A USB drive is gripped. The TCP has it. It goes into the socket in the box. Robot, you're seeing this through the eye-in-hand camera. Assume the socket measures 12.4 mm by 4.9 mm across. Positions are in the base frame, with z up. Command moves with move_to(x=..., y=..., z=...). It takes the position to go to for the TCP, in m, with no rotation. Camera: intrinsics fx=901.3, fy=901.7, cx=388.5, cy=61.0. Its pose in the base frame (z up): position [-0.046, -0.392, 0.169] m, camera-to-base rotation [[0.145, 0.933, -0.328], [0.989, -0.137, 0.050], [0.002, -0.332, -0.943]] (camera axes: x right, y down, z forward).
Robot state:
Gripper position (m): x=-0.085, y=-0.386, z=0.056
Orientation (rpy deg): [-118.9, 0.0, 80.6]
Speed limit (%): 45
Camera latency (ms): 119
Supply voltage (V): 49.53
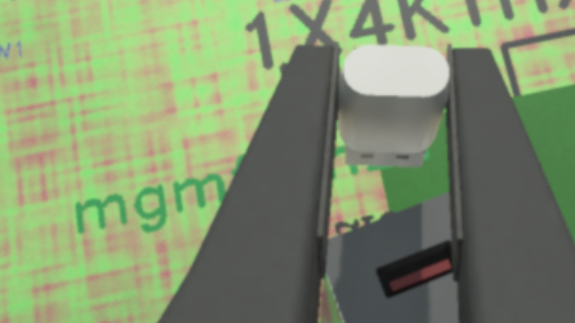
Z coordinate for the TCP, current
0.056
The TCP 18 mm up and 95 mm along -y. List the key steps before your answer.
Now at x=-0.085, y=-0.386, z=0.056
Move by x=0.000, y=-0.095, z=0.018
x: -0.085 + 0.000 = -0.085
y: -0.386 - 0.095 = -0.481
z: 0.056 + 0.018 = 0.074
Final answer: move_to(x=-0.085, y=-0.481, z=0.074)
